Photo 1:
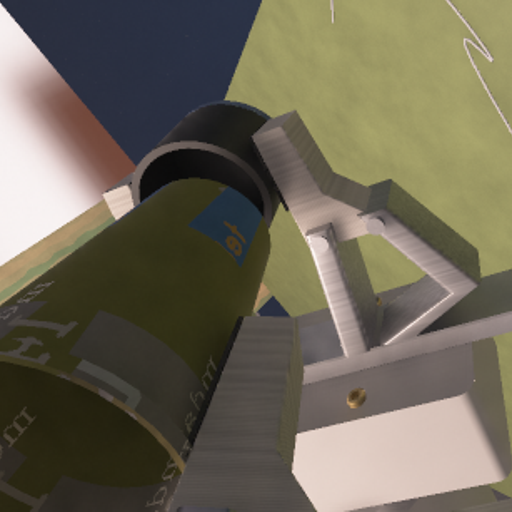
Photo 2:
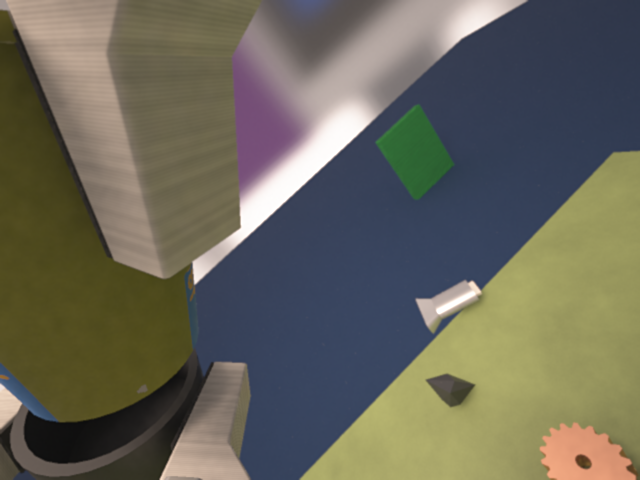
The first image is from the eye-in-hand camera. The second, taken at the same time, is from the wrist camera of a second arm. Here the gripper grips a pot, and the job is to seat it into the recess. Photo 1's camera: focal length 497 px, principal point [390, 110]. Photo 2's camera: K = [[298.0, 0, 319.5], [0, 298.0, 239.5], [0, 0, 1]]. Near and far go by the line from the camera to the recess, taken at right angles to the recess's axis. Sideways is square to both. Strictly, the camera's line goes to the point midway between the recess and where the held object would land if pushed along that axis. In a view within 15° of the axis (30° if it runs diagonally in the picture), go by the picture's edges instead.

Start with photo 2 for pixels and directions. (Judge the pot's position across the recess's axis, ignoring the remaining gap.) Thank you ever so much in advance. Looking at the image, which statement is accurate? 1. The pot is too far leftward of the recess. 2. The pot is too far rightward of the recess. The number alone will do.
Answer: 2
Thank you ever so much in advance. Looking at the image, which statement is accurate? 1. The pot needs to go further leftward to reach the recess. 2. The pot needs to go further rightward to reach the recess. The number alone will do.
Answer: 1
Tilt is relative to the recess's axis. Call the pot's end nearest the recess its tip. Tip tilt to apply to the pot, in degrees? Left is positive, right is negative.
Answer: -2°
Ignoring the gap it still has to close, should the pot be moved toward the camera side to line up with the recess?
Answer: No
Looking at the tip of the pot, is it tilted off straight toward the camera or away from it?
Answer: Toward
